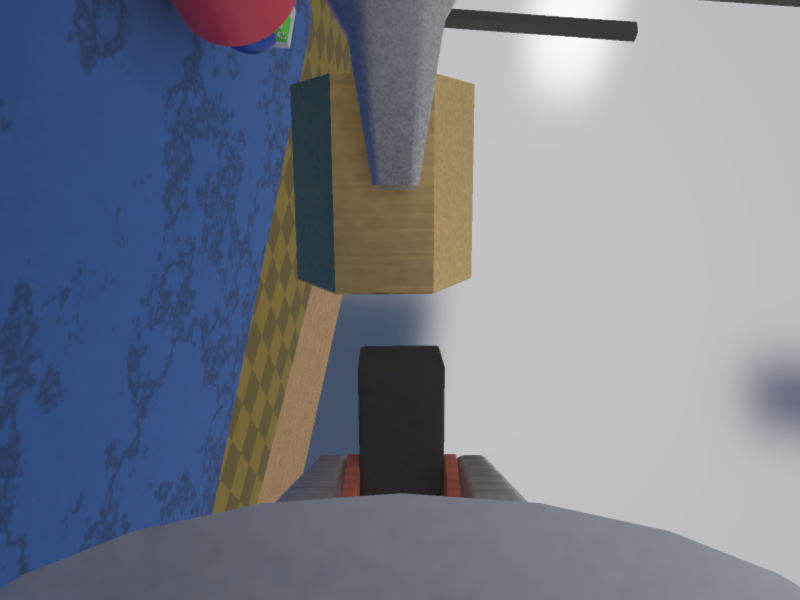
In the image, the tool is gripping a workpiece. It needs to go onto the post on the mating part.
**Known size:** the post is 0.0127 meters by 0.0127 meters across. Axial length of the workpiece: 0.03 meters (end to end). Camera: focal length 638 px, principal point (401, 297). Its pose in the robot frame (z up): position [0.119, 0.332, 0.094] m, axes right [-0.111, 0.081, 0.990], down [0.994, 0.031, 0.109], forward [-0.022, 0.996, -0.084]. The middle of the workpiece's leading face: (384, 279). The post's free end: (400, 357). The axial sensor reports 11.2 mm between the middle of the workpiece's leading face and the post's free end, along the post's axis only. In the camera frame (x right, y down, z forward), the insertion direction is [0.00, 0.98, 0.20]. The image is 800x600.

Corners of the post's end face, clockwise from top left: (360, 346), (438, 345), (445, 369), (357, 370)
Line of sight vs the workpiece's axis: 79.8 deg
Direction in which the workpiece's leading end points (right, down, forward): [0.00, 0.98, 0.20]
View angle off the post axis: 72.9 deg
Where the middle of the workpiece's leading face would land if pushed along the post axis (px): (385, 347)

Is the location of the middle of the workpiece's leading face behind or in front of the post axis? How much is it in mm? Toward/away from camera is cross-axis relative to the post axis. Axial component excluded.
5 mm behind

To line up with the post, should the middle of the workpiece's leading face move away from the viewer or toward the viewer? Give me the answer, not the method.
Toward

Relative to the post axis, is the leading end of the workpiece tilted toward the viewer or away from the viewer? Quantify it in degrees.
0.0 deg

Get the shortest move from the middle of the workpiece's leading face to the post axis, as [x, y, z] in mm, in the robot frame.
[0.9, -4.9, 3.0]

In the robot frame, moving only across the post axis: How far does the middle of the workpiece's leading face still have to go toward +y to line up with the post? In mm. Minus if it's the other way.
-5

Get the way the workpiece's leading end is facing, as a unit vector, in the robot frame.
[0.97, 0.23, 0.09]

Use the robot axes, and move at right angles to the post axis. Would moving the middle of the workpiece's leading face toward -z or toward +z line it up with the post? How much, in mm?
3 mm +z
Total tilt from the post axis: 0.0 deg
